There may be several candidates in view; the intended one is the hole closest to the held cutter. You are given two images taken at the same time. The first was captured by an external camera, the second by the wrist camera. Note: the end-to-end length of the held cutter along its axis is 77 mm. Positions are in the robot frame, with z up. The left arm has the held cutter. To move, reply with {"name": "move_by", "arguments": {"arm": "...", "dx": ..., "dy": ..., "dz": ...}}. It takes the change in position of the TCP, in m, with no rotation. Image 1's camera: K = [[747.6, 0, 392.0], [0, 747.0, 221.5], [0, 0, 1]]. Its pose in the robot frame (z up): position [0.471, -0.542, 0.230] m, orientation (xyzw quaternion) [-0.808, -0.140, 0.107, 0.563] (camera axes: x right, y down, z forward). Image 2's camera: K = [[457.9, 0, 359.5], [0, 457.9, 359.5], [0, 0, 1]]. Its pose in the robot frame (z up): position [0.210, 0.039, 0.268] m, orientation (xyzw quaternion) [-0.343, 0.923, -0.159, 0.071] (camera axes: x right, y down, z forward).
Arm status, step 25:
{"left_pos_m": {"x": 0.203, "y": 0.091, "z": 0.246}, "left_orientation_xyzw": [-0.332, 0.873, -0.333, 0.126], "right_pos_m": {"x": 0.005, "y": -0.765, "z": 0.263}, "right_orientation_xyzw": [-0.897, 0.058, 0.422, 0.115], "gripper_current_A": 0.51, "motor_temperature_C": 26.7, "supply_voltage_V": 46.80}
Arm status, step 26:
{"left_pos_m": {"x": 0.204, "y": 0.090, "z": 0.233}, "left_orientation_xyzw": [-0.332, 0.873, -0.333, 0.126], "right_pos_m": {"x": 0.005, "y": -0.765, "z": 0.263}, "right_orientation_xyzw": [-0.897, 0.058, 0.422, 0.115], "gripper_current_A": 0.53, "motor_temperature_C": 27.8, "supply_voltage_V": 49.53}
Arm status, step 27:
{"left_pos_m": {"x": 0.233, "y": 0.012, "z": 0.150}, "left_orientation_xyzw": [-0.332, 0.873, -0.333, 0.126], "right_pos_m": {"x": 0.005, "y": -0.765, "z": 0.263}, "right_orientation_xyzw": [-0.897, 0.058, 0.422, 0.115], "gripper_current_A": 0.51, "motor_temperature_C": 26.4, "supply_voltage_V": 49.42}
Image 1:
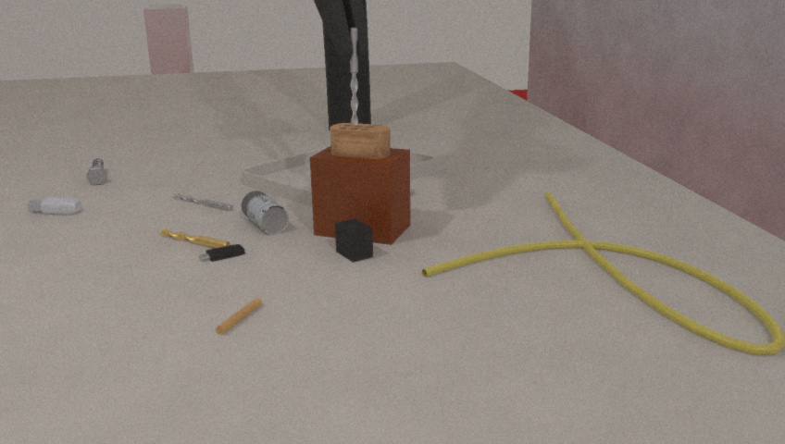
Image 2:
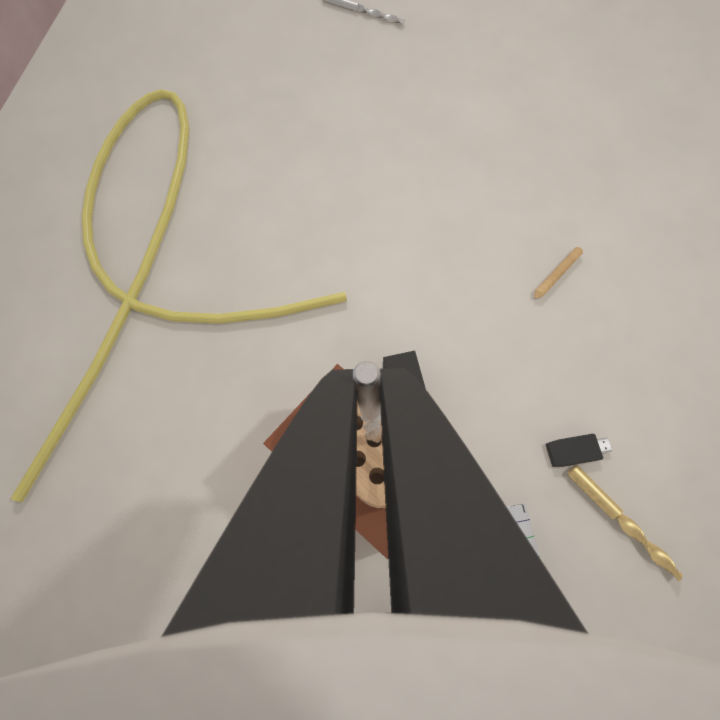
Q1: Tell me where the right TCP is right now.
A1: {"x": 0.005, "y": -0.765, "z": 0.263}
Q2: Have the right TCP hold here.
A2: {"name": "move_by", "arguments": {"arm": "right", "dx": 0.000, "dy": 0.000, "dz": 0.000}}
